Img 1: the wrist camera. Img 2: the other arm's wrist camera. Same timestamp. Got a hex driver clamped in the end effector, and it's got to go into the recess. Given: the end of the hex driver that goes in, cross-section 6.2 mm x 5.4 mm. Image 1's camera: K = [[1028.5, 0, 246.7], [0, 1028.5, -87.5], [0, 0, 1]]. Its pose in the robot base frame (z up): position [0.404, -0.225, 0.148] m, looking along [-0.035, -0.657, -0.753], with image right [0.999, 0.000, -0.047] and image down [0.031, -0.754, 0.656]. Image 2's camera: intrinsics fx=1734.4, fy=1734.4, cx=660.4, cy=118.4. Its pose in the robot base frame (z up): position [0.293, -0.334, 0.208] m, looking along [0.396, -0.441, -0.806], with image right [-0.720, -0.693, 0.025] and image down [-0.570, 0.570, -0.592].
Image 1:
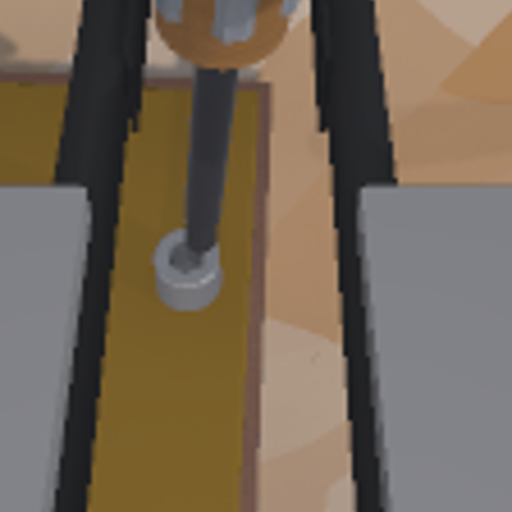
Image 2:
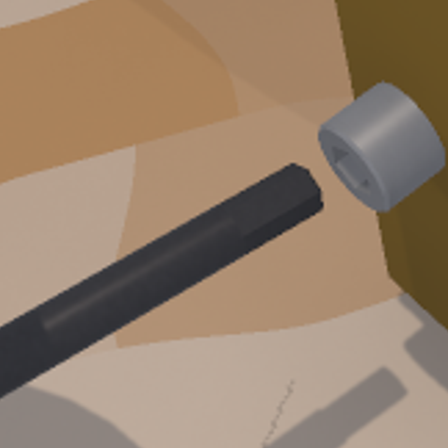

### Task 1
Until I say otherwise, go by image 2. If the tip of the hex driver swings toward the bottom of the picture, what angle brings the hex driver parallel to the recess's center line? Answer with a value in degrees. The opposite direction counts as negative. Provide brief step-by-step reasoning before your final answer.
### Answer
Tip at (310, 184)
30 mm back along its center line: (59, 328)
If it were straight, that would be at (78, 358)
The difference has a component of 35.2 px toward the top of the picture
At about 9.97 px/mm, that's 35.2 / 9.97 = 3.5 mm
Its tail end leans asin(3.5 / 30) = 7° that way, so its tip points toward the bottom of the picture
So: -7

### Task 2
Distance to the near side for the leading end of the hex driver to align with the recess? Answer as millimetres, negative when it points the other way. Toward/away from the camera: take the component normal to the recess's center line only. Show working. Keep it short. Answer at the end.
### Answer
Image 2: tip at (310, 184), recess at (351, 170)
Image 1: tip at (200, 239), recess at (186, 256)
Let g be the gap along the axis, d the offset away from image 2's camera, and s the offset downward in image 2
s ≈ -1.4 mm
In image 2 it looks 4.4 mm out along the axis: 0.96 g + 0.3 d = 4.4
In image 1 it looks 2.5 mm across the axis (right is positive): 0.65 d - 0.76 s = 2.5
Solving: g = 3.9 mm, d = 2.2 mm
So: +2.2

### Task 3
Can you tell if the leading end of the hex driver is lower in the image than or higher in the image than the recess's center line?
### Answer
Higher

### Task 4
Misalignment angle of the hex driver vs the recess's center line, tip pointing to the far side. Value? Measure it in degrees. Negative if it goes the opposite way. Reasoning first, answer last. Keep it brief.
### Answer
If it were straight, the hex driver would be seen about 74° from end-on
It's seen about 72° from end-on
Its tail end leans 74 - 72 = 2° to the near side, so its tip points to the far side
So: +2
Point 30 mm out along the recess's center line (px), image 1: (179, 155)
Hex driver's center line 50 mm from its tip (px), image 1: (215, 76)
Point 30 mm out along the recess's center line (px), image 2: (122, 343)
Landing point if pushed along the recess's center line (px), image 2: (338, 163)
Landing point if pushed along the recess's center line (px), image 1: (200, 251)
